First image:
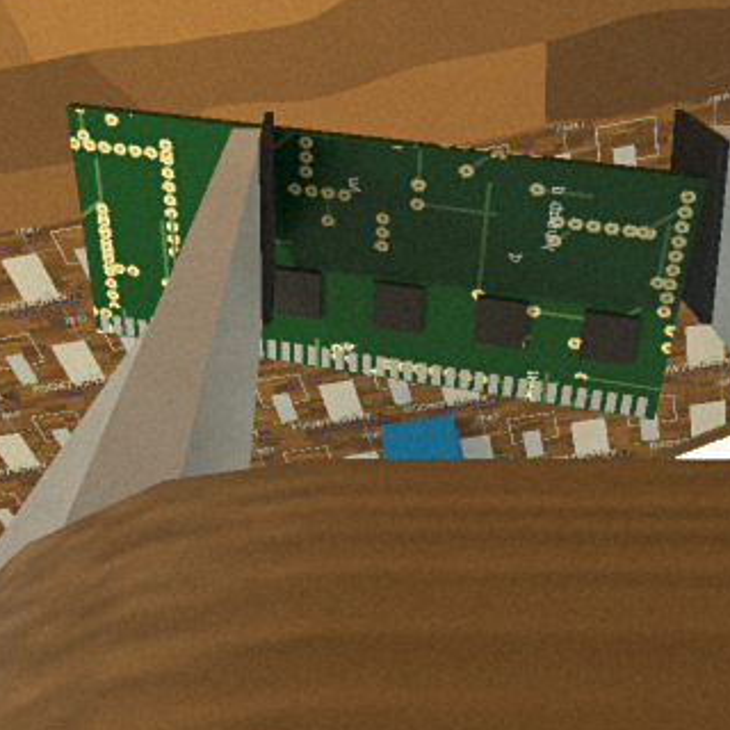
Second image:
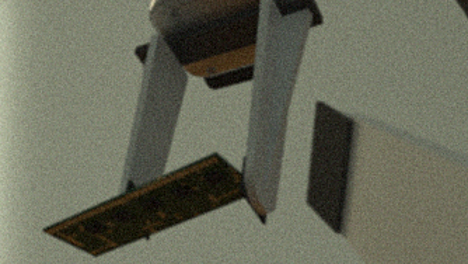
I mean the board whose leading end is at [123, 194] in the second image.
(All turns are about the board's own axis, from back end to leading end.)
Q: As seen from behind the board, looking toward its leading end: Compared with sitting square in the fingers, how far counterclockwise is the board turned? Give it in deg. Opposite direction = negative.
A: -13
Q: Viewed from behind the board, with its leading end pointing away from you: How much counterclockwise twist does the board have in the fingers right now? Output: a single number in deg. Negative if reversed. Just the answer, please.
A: -13
